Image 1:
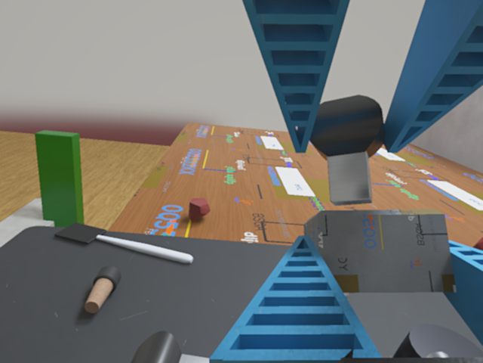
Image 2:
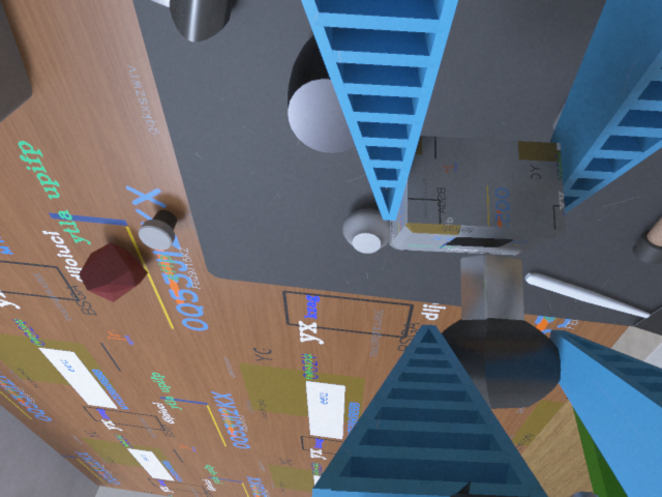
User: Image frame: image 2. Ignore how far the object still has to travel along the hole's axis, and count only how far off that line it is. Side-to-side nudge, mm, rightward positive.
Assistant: -3.7 mm
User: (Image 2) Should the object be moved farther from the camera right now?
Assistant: No
